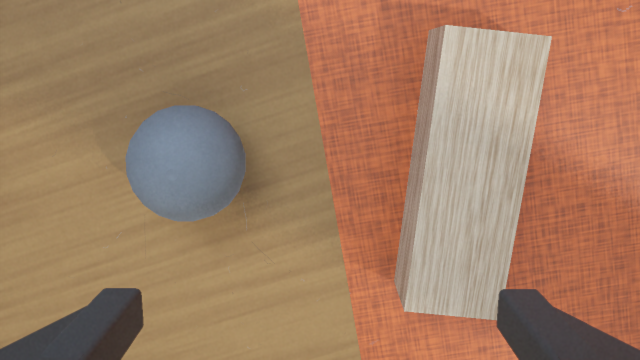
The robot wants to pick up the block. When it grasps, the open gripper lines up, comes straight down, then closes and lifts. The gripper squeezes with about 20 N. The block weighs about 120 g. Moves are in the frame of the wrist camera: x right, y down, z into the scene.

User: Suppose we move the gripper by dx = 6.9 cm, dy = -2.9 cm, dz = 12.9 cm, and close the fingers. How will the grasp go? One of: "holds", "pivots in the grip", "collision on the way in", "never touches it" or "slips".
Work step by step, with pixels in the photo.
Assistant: Open fingertips: [393, 173] and [559, 174]
Their height above the table: 3.0 cm
Way in: clear.
The fingers overlap it by 0.5 cm from their tips.
Width at the pads: 4.4 cm
Once gripped, the pads press on it about 5° from head-on.
Weight: about 120 g
Center of mass: [463, 173], 0.2 cm horizontally from the middle of where it's gripped
The pads can hold that.
Answer: holds
